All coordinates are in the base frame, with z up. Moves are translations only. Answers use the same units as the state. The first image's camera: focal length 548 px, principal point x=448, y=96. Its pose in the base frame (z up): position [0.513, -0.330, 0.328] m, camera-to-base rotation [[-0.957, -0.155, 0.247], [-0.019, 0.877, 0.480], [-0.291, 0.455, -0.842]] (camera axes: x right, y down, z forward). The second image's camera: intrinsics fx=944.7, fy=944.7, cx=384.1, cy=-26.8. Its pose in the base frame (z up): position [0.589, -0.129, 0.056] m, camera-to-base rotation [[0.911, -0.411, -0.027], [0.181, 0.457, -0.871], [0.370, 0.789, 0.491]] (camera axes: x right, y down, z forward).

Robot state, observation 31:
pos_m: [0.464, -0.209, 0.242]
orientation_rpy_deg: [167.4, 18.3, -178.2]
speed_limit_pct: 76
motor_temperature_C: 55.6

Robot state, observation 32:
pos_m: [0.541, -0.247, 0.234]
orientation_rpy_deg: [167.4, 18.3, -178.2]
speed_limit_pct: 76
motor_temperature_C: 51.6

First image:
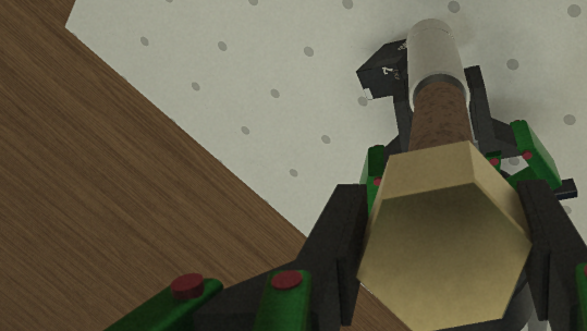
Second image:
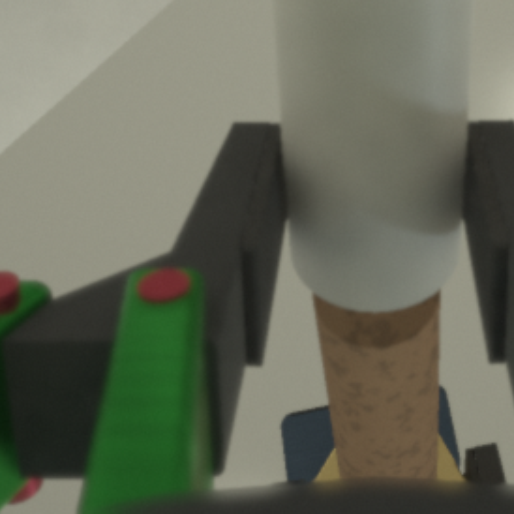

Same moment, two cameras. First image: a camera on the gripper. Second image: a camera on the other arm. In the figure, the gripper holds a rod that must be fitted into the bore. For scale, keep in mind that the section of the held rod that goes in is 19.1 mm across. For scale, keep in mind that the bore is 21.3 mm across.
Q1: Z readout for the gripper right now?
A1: 0.234 m
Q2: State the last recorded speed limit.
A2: 76%
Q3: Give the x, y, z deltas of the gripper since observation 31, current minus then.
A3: [0.077, -0.038, -0.008]
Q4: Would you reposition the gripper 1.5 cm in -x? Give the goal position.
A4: [0.526, -0.247, 0.234]
